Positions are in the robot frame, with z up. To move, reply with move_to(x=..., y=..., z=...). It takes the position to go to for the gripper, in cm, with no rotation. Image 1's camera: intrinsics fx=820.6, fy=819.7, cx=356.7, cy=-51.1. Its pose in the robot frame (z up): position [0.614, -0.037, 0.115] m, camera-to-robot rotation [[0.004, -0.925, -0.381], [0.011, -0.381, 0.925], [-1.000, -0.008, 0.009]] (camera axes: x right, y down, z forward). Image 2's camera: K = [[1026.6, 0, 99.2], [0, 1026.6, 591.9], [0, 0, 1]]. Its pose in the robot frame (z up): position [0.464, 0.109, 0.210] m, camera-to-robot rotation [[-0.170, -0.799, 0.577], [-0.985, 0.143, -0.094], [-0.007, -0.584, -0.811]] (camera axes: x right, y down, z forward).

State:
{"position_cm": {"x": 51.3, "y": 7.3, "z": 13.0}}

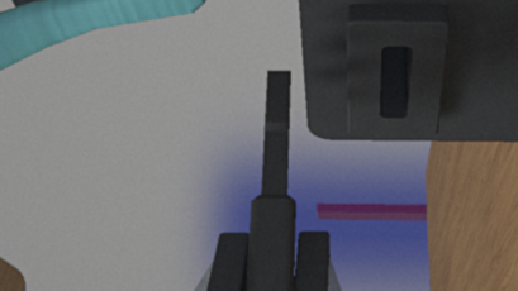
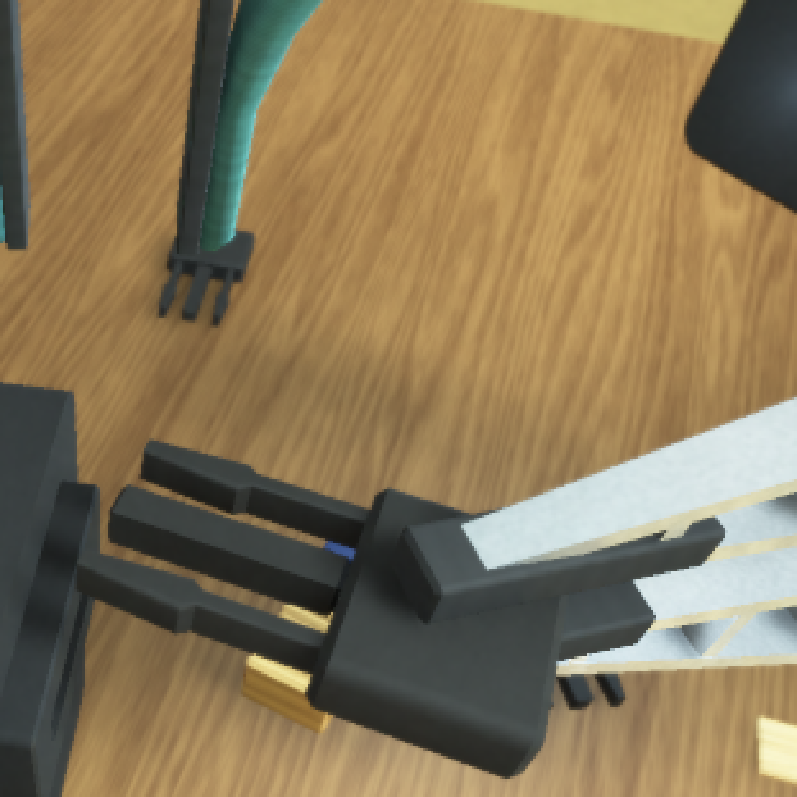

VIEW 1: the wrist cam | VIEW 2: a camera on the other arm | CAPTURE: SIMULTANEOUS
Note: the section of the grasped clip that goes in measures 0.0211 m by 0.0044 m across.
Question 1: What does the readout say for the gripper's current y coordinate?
7.3 cm
